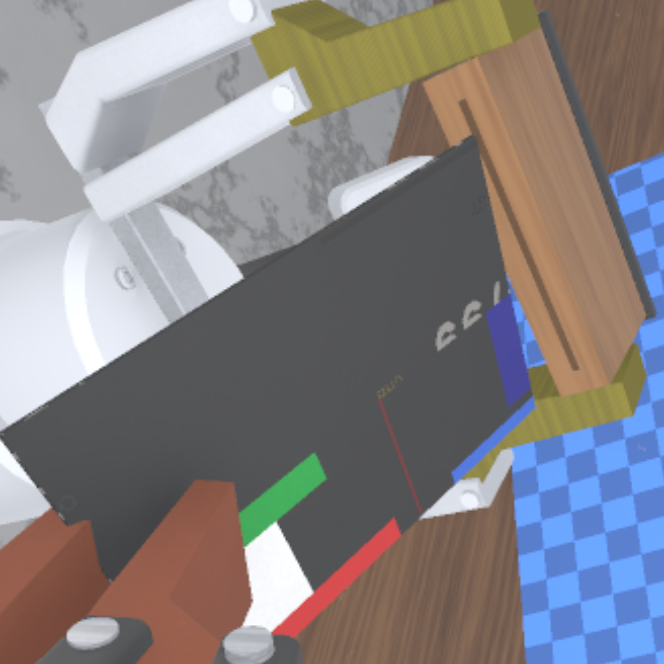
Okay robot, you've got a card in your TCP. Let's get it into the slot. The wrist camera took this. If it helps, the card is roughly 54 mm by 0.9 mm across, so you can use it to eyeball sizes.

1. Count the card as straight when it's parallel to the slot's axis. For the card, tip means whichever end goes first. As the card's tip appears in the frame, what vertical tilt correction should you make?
Tip tilted down
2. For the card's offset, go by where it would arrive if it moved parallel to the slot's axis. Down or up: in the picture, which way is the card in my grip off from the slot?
down
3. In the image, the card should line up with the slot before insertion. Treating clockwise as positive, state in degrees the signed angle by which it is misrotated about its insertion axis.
+17°
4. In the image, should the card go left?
Yes
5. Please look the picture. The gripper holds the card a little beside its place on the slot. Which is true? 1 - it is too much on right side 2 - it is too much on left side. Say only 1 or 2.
1
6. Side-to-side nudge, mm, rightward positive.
-1.5 mm
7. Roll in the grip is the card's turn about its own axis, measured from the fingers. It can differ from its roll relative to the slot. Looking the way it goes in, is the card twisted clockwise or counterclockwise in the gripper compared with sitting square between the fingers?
It's twisted counterclockwise in the gripper.
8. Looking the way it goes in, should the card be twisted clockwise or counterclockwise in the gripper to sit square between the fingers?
It should be twisted clockwise in the gripper.
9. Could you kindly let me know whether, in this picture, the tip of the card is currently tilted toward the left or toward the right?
The tip is tilted toward the right.
